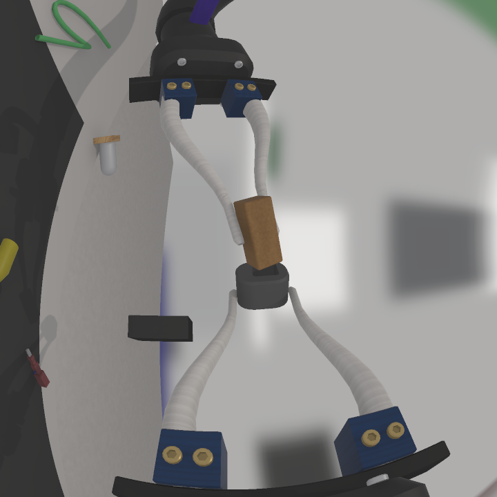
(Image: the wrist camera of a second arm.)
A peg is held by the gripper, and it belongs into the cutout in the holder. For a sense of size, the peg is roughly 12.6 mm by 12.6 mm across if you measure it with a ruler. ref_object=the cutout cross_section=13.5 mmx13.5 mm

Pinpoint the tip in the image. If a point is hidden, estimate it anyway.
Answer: [264, 262]
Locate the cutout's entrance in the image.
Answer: [264, 269]
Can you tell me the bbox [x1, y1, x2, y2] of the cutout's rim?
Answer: [250, 262, 279, 276]
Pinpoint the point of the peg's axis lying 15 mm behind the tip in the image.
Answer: [258, 230]
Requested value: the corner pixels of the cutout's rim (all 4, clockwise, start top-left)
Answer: [250, 264], [275, 262], [279, 274], [253, 276]
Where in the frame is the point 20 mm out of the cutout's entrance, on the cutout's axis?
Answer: [264, 233]
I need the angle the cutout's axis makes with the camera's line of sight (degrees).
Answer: 61°
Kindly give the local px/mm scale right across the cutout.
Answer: 1.9
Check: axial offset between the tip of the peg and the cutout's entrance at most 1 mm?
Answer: No
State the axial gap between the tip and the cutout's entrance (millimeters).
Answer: 12 mm
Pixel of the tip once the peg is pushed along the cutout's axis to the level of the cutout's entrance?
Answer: [264, 285]
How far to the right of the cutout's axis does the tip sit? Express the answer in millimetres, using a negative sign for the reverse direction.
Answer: 0
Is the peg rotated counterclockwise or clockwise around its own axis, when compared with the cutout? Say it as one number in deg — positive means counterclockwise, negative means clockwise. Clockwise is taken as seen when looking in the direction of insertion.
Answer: +22
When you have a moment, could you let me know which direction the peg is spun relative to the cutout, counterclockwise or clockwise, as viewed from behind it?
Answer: Counterclockwise
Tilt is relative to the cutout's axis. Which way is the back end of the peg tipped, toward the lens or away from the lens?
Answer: Away from the lens
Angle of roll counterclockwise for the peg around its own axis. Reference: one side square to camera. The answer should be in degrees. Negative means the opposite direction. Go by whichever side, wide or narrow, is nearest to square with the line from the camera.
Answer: +25
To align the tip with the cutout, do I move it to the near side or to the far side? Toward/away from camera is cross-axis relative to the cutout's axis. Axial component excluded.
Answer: Far side
